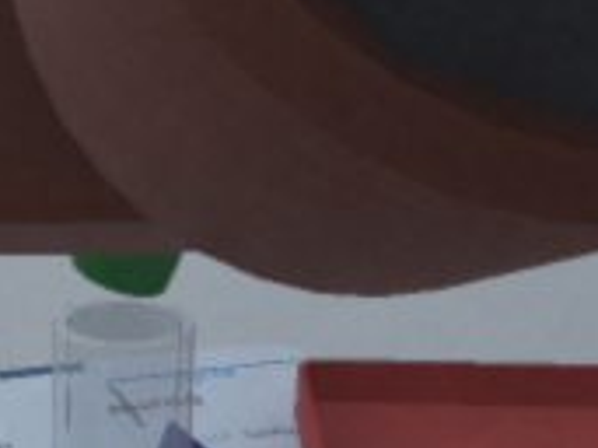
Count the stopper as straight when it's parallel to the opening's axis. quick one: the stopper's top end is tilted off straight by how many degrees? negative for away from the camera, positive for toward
+8°
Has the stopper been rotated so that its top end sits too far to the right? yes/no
yes
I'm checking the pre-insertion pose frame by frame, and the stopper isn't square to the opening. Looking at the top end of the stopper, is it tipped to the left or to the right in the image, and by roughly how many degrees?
To the right, about 16°
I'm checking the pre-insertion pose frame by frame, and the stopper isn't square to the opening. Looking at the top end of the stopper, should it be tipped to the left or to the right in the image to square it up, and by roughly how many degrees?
To the left, about 16°
